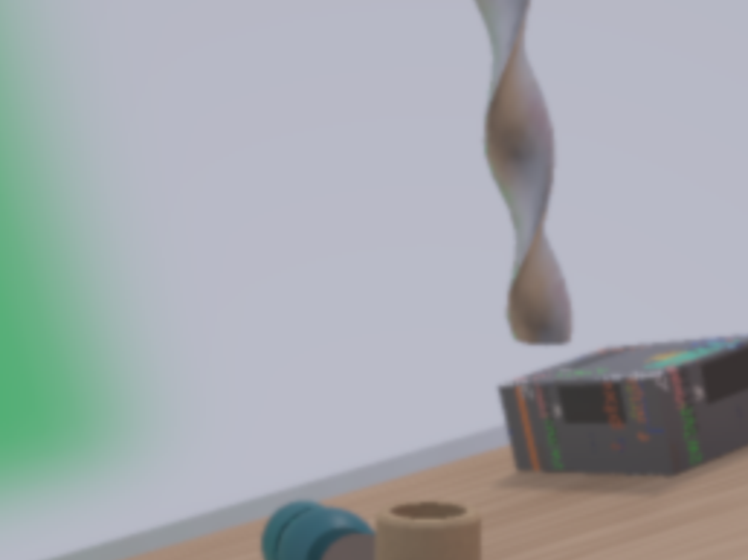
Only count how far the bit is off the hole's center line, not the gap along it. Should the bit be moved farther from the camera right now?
No

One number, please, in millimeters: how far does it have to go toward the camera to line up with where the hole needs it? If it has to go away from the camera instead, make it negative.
+8 mm

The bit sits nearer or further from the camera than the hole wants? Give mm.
Further, 8 mm.

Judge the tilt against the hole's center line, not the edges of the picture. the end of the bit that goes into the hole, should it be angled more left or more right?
left

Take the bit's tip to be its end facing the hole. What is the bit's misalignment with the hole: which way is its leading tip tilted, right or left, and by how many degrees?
Right, 9 degrees

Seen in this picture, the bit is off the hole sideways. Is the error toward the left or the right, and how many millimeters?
Toward the right, 9 mm

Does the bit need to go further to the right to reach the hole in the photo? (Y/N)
N

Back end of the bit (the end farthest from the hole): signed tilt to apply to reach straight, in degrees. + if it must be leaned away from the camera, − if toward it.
18°
